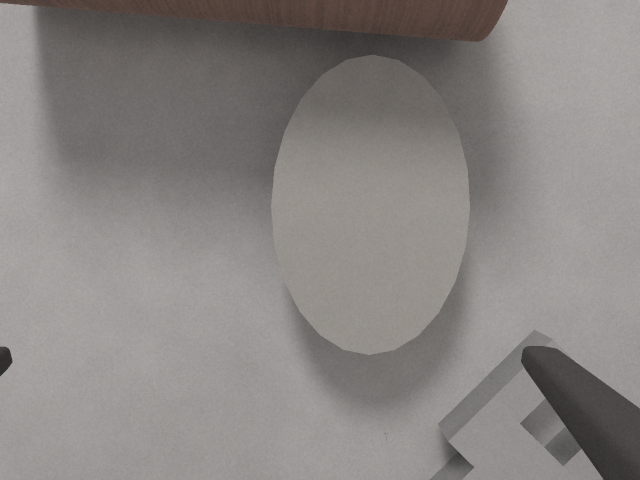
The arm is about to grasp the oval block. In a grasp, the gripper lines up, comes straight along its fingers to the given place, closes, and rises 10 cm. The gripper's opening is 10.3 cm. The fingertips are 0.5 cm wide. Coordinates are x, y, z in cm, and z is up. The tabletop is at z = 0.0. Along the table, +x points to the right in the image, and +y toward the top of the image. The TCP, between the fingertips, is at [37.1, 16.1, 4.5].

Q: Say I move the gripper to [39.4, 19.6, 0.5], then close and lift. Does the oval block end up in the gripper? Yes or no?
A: Yes

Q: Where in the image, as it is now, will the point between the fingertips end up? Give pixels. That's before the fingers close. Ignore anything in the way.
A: [362, 191]

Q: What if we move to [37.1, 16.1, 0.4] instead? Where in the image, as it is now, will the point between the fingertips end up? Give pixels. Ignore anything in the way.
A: [282, 312]

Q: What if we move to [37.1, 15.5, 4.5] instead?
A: [268, 386]

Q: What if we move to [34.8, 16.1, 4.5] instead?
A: [156, 356]

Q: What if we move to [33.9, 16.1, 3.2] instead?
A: [137, 338]

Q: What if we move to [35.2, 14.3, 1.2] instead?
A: [214, 382]

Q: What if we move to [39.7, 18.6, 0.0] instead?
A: [371, 225]
